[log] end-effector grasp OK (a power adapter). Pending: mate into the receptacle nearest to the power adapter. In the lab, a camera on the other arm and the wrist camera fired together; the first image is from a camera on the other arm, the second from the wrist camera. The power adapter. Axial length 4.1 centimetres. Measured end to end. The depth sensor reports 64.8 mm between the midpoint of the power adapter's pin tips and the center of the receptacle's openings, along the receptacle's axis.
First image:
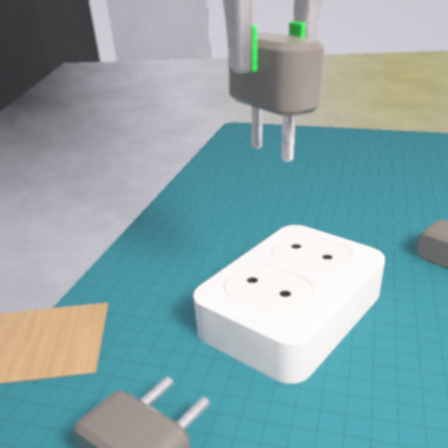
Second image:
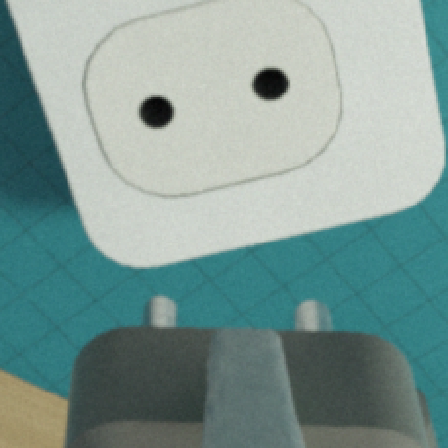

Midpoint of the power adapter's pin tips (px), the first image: (271, 153)
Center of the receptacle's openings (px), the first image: (268, 286)
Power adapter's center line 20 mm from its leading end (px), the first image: (272, 99)
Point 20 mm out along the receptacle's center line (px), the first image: (268, 250)
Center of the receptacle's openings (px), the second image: (213, 98)
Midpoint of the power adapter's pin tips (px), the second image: (235, 311)
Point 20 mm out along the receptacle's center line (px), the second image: (215, 154)
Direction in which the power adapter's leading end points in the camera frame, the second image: [0.02, -0.54, 0.84]
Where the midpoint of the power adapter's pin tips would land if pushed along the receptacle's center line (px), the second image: (222, 95)
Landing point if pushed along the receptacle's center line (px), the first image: (271, 287)
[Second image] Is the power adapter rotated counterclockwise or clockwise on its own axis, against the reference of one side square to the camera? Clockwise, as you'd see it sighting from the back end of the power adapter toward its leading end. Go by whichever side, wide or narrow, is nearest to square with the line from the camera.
Clockwise
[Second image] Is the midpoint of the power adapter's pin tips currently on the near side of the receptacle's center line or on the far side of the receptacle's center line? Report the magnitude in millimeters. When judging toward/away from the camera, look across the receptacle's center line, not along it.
Near side, 0.4 mm
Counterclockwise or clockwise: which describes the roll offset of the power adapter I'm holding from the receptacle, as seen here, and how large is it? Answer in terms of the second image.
Clockwise, 16°.
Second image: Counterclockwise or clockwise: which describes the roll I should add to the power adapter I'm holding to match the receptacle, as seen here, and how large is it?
Counterclockwise, 16°.
